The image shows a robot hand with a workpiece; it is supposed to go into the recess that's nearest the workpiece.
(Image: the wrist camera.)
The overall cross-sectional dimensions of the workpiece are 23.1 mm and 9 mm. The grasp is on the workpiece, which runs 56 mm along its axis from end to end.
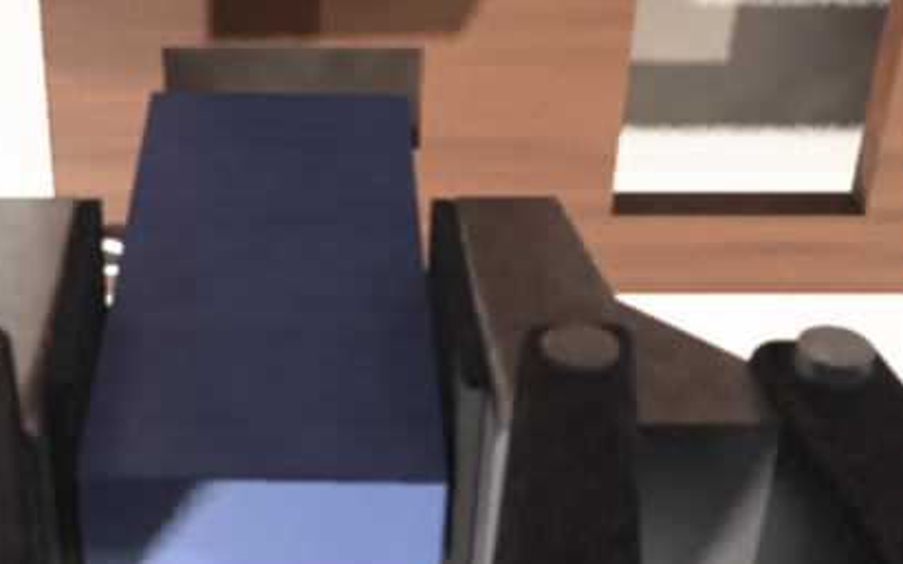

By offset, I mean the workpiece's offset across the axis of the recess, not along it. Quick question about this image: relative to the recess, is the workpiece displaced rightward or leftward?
It's displaced leftward.
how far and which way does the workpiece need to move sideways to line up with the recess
1.4 mm right
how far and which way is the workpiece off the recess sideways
1.4 mm left
